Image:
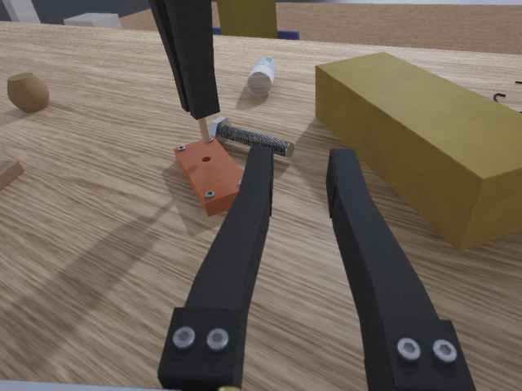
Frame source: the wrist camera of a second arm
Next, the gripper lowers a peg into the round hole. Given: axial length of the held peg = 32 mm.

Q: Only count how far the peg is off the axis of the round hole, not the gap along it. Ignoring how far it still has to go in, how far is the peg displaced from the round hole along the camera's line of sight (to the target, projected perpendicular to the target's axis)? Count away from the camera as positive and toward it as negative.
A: +5.4 mm

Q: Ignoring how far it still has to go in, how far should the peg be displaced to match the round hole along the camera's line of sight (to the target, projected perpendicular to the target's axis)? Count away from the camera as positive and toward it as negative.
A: -5.4 mm

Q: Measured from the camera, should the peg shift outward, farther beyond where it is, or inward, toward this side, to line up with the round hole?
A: Inward

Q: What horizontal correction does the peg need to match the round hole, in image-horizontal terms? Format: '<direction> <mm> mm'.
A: left 3.2 mm

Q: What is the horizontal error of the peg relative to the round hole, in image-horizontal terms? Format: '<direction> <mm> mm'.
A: right 3.2 mm

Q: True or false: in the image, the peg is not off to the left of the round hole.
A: True
